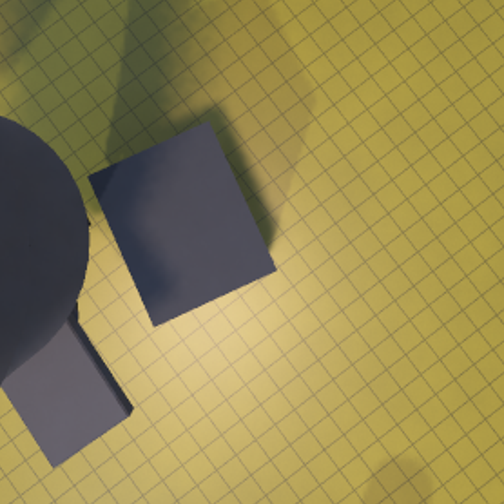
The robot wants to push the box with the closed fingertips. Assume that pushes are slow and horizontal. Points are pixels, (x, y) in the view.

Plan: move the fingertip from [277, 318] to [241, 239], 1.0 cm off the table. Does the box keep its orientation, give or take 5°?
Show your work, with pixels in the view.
In the view, it goes mostly up.
The center of mass is at [187, 219].
The push's line passes right of the center of mass.
Pushing up, right of the center of mass, turns it counterclockwise.
Answer: No.
